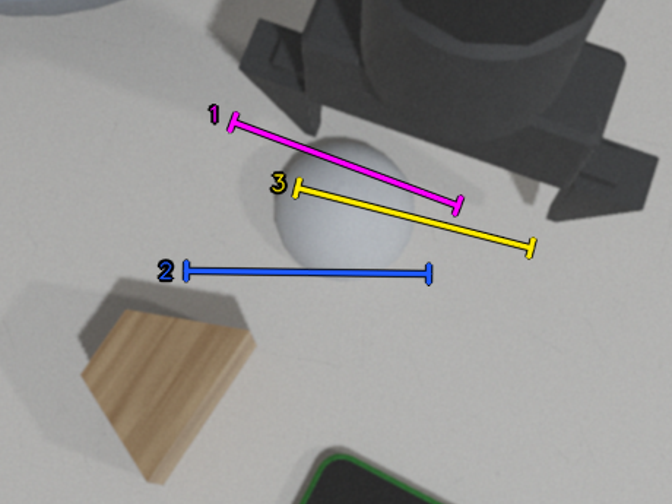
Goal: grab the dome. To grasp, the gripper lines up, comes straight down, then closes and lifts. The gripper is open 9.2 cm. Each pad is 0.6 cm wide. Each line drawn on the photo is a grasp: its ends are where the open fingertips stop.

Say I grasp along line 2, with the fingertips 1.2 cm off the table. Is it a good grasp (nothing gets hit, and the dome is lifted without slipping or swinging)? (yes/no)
no
